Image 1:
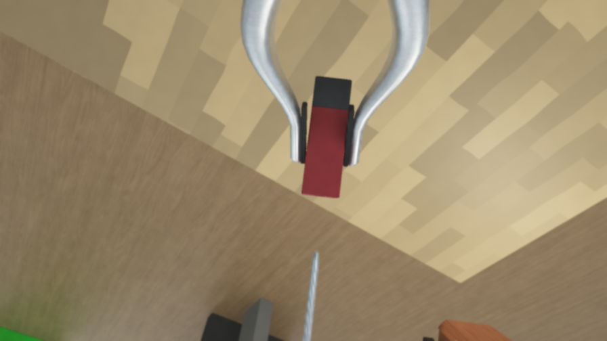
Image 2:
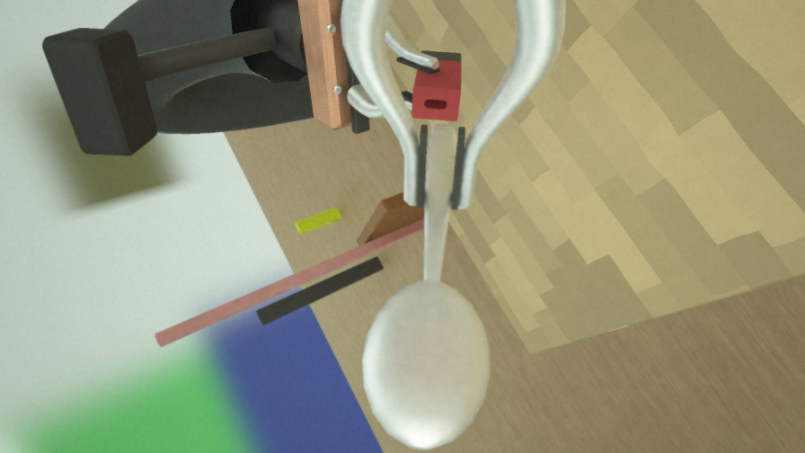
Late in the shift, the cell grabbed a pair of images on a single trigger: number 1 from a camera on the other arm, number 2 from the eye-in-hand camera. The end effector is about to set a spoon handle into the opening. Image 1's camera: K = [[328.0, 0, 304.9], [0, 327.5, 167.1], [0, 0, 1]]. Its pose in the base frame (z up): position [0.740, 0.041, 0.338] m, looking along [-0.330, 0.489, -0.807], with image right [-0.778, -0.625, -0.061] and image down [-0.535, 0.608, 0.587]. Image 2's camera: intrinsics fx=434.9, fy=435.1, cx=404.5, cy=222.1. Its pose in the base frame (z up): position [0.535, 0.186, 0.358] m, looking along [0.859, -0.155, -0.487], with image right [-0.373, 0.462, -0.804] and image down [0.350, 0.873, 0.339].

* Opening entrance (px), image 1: [319, 196]
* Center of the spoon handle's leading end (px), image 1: [316, 251]
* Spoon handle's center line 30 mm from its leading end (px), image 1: [308, 322]
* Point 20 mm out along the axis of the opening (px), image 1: [314, 242]
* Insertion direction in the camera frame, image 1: [0.12, -0.99, 0.10]
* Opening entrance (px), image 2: [435, 104]
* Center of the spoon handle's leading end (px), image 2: [443, 125]
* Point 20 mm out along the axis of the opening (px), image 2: [433, 124]
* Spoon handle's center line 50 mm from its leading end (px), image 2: [438, 196]
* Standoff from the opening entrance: 2.41 cm
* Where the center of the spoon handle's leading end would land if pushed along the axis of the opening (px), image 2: [445, 101]
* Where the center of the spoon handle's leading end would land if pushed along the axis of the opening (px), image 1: [322, 196]
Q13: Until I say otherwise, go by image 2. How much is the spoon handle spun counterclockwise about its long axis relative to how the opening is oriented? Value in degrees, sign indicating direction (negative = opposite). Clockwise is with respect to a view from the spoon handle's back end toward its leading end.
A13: 1
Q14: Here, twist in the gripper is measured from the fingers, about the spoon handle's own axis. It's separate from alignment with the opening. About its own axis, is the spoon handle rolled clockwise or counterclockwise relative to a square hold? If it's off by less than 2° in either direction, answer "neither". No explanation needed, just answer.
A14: neither
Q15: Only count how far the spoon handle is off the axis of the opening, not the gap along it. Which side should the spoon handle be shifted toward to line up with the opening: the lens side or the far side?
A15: the far side
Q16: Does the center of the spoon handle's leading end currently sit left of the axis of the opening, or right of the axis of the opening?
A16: Right
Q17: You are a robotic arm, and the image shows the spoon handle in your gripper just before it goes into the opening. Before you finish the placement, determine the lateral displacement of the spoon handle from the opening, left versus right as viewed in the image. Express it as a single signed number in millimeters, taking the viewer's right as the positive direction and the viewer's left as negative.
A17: +4.1 mm
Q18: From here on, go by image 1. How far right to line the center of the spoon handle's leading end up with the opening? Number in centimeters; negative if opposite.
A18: -0.16
